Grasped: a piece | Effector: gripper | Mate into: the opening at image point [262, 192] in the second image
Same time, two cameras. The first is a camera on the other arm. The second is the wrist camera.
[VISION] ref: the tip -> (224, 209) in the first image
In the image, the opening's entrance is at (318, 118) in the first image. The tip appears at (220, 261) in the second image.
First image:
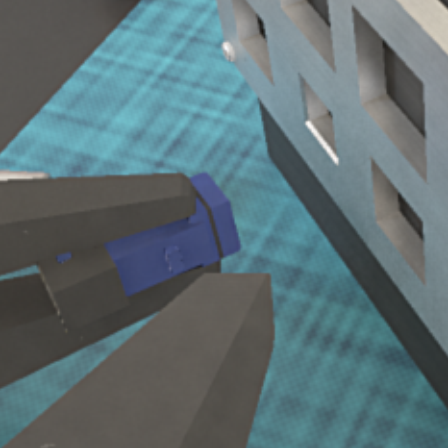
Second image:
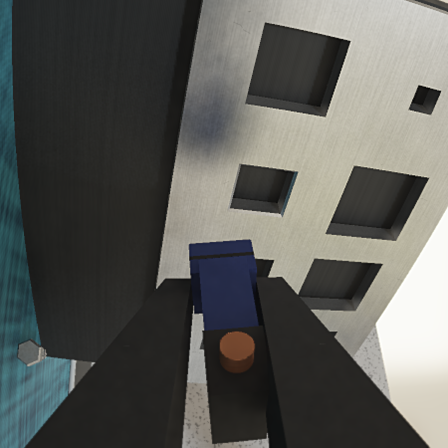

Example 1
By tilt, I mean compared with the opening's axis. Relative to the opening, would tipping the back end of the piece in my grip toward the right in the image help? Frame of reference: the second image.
No
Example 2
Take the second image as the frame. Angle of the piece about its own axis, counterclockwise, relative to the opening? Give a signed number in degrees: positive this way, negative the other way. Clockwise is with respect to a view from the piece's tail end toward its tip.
11.9
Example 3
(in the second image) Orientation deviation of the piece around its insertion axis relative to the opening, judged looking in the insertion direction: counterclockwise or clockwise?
counterclockwise
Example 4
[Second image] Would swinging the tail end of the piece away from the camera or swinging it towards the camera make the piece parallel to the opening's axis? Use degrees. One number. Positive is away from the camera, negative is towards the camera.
-0.6
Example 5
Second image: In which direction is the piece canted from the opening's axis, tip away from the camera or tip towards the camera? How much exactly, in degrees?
0.6 degrees towards
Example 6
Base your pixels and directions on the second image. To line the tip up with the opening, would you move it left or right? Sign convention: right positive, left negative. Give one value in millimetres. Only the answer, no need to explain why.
15
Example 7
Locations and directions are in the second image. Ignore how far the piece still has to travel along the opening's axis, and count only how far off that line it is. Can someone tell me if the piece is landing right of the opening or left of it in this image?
It's landing left of it.
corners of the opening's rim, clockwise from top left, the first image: (299, 75), (330, 114), (336, 161), (306, 122)
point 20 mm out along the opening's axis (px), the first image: (247, 148)
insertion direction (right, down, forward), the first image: [0.84, -0.37, 0.40]
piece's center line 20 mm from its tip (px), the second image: (227, 321)
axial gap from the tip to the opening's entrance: 30 mm
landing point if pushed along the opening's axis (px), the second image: (214, 193)
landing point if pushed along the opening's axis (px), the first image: (328, 164)
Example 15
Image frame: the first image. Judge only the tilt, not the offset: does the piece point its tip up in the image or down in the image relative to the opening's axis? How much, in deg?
1.2 degrees down
